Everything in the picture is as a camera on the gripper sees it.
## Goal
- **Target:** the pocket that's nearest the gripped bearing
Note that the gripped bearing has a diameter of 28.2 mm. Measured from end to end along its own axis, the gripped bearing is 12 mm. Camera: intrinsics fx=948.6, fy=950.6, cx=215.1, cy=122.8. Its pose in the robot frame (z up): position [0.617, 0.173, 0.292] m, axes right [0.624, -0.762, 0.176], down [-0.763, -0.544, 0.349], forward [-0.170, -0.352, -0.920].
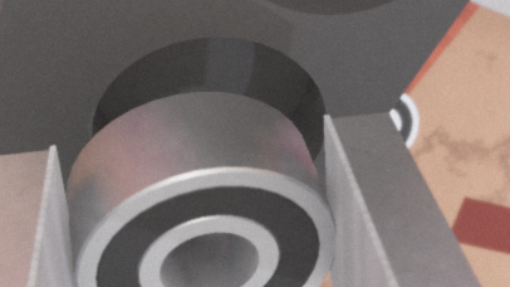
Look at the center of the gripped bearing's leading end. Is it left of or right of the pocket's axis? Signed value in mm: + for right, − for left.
-3

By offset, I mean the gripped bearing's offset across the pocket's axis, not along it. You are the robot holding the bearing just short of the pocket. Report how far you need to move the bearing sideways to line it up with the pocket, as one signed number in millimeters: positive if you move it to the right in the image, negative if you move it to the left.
+3 mm

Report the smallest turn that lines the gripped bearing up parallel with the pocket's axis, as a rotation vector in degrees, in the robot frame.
[-5, -3, -2]

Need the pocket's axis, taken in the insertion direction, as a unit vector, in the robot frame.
[0.30, 0.15, -0.94]

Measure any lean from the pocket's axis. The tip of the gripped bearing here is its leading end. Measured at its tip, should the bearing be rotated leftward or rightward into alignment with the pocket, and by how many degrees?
Rightward, 6°

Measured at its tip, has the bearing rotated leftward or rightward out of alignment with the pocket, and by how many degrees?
Leftward, 6°

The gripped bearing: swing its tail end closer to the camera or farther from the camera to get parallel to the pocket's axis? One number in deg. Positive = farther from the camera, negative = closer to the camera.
-2

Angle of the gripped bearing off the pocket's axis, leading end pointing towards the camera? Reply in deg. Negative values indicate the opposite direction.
2

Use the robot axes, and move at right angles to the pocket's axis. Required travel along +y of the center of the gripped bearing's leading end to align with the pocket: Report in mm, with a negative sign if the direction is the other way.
-2
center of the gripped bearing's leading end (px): (190, 187)
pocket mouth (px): (210, 134)
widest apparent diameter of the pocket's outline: 235 px
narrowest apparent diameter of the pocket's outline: 178 px
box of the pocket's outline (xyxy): [91, 37, 325, 217]
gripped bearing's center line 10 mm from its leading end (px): (206, 253)
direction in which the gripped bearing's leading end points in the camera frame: [-0.19, -0.65, 0.73]
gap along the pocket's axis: 9 mm
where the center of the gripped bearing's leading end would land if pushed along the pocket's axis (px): (184, 137)
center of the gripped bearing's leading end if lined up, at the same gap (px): (216, 184)
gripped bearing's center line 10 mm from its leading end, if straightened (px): (196, 253)
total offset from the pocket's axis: 3 mm
